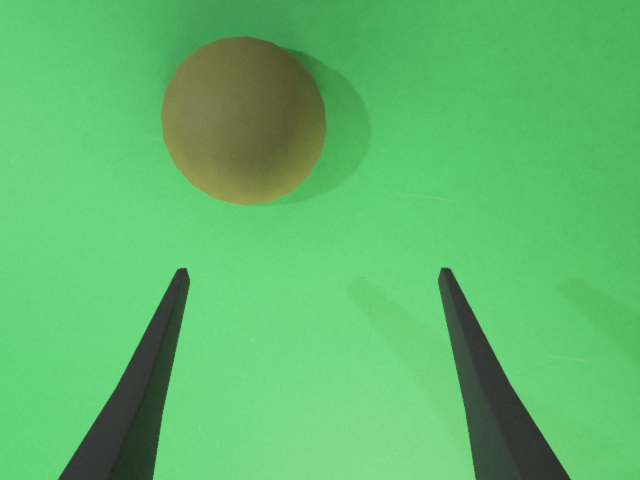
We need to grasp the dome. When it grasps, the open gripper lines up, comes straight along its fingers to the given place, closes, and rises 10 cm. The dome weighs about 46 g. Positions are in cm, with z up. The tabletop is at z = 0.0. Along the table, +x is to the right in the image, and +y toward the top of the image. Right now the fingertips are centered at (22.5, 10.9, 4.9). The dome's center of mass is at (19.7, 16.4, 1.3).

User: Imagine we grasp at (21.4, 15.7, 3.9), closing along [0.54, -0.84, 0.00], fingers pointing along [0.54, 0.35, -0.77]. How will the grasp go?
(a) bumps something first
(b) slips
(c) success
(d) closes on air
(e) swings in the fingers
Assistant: d
